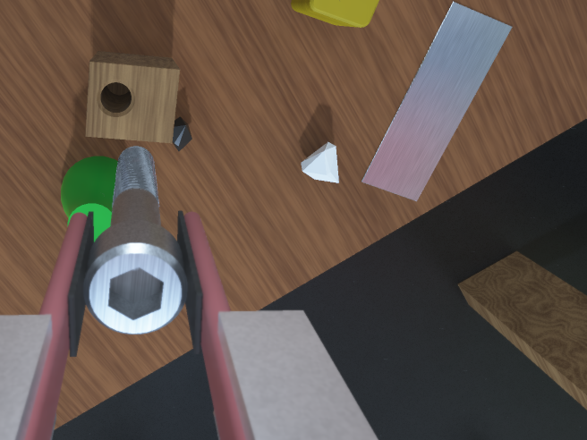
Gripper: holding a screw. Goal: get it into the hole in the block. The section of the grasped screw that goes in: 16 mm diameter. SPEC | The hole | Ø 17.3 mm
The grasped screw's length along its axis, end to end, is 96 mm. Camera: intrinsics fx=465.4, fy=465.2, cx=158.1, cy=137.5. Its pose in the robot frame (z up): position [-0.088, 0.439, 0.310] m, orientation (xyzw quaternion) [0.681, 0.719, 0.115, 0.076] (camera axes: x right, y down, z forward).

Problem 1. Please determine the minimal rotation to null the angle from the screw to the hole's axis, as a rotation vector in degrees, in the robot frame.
[0, 0, 0]
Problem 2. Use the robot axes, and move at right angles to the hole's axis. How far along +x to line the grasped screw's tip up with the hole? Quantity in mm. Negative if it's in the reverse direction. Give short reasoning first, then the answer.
Move right ≈ -10.8 mm, along [-0.06, 1.00, 0.00]
Move toward the bottom of the picture ≈ -16.3 mm, along [1.00, 0.06, 0.00]
x: -10.8 × -0.06 + -16.3 × 1.0 = -15.7 mm
Answer: -15.7
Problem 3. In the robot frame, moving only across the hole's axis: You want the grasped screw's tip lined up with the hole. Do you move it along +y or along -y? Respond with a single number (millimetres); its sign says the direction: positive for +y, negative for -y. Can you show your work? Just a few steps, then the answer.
Move right ≈ -10.8 mm, along [-0.06, 1.00, 0.00]
Move toward the bottom of the picture ≈ -16.3 mm, along [1.00, 0.06, 0.00]
y: -10.8 × 1.0 + -16.3 × 0.06 = -11.8 mm
Answer: -11.8
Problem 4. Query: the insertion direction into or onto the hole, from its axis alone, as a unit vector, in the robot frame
[0.00, 0.00, -1.00]
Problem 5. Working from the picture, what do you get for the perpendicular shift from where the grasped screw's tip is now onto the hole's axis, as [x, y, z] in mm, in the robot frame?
[-15.6, -11.8, 0.0]
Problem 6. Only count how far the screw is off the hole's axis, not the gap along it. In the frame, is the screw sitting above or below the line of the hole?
Below
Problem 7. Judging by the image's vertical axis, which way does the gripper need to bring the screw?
Up
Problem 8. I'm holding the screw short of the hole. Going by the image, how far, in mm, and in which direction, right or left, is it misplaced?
10.8 mm, right
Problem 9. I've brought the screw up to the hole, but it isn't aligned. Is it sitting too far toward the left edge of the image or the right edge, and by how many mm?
The right edge, 10.8 mm
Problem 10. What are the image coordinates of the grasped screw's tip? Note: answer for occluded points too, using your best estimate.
[135, 162]
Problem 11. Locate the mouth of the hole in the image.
[115, 98]
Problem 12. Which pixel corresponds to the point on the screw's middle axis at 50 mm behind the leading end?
[135, 211]
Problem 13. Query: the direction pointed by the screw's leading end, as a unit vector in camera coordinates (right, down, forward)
[-0.05, -0.27, 0.96]
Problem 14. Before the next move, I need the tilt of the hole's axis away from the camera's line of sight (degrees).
11°
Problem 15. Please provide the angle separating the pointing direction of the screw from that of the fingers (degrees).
2°
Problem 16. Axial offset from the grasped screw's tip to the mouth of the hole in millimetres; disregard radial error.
Unclear from nearly end-on: about 49 to 76 mm. A look from the side would help.
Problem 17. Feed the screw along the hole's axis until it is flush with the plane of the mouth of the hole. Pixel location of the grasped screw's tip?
[135, 126]
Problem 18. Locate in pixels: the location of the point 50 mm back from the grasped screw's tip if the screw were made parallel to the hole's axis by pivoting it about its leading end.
[135, 211]
